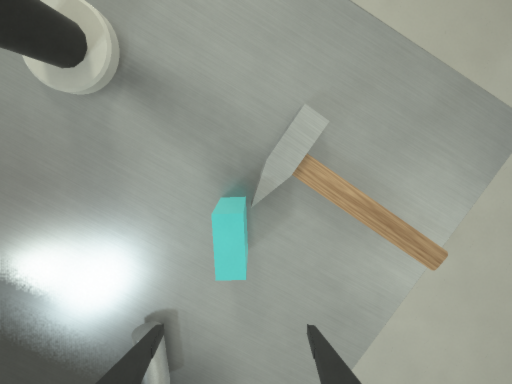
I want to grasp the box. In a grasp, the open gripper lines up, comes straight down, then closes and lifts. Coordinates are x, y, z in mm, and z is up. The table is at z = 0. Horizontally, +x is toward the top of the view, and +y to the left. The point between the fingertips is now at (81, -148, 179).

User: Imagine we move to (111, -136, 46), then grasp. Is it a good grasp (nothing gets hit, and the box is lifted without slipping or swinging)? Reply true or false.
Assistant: true

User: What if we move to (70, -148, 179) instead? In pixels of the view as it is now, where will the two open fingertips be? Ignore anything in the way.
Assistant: (165, 344) and (306, 345)

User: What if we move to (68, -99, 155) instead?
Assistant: (100, 321) and (222, 322)

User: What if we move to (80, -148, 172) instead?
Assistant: (168, 320) and (304, 321)

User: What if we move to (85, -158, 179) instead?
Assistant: (181, 320) and (325, 321)

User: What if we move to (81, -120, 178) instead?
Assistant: (112, 327) and (254, 327)
